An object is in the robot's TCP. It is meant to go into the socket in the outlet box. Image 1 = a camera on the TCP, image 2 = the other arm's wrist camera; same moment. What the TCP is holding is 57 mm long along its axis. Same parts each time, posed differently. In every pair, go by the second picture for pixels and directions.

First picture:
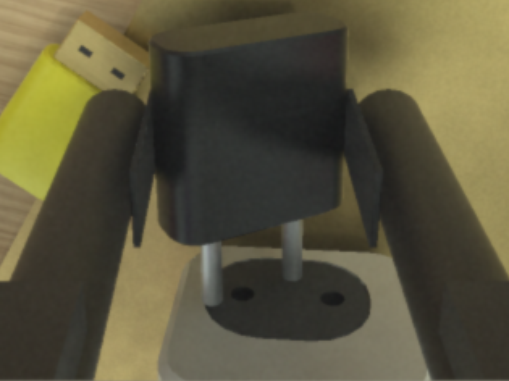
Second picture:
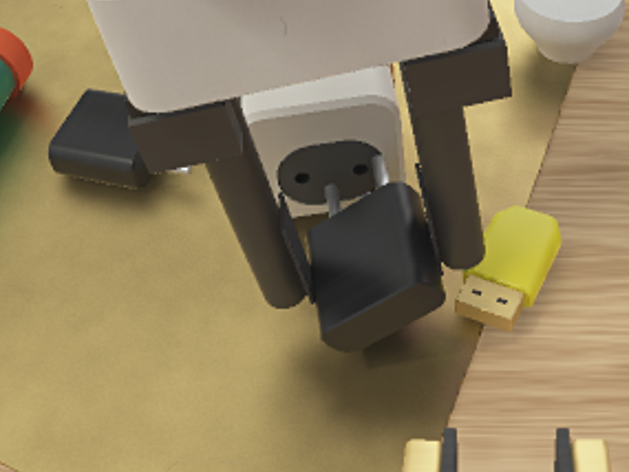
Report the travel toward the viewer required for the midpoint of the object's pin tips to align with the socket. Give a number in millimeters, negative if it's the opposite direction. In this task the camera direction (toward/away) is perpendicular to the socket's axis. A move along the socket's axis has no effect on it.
+0.1

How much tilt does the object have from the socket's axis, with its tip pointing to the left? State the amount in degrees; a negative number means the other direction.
+1

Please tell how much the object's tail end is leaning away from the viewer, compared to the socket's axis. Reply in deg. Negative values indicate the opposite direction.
+2

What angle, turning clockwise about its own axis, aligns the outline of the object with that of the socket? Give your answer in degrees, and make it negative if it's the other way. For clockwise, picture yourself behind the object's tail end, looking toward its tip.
+32

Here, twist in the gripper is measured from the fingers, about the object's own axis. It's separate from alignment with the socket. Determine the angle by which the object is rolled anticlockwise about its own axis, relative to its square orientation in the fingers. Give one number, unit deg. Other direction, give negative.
+26
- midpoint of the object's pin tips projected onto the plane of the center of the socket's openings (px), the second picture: (353, 170)

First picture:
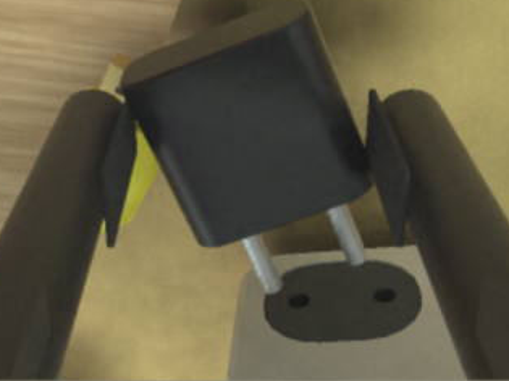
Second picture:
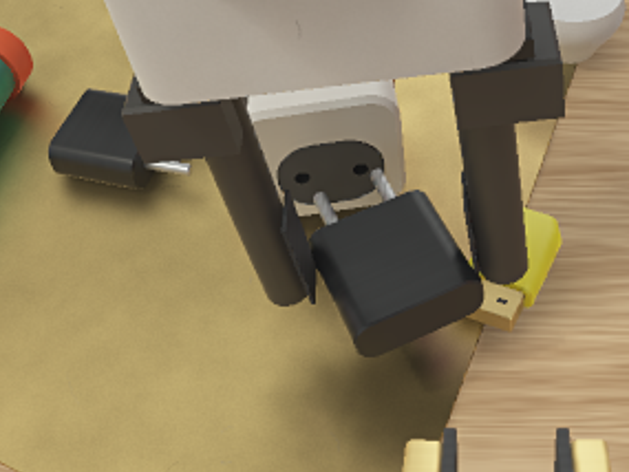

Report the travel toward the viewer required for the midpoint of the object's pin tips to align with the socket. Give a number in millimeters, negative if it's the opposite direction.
-5.0

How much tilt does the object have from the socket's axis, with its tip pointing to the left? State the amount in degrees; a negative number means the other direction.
+14

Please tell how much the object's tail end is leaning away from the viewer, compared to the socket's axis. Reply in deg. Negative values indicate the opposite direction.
-1

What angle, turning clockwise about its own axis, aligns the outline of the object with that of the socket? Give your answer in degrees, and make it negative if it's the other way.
+5

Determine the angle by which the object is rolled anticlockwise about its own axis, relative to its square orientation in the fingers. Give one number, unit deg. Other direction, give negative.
0
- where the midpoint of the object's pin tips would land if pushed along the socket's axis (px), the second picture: (343, 161)

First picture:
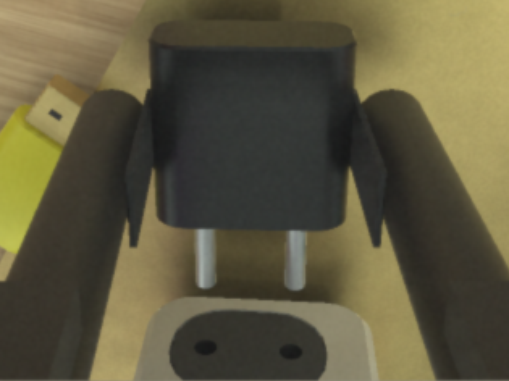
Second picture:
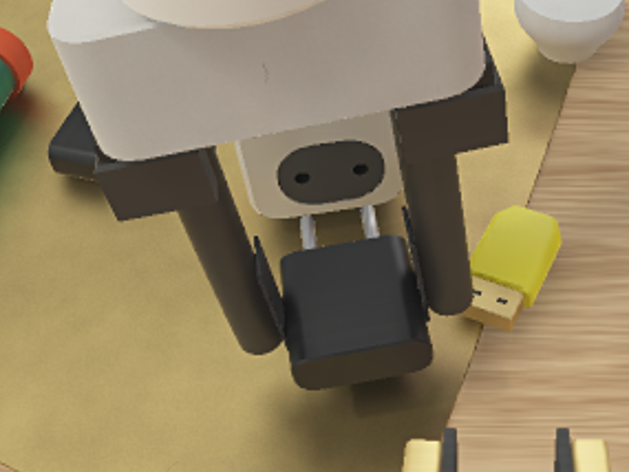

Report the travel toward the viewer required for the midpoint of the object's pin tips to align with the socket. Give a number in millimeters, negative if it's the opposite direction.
0.0

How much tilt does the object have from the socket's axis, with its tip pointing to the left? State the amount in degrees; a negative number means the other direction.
0

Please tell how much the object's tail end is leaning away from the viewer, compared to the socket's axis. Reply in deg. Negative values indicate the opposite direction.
-1

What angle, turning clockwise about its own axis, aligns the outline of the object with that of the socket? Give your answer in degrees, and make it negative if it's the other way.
+2

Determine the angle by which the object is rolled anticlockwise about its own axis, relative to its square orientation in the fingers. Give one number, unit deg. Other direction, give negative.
-2
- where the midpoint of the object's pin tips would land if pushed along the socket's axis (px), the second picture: (330, 173)
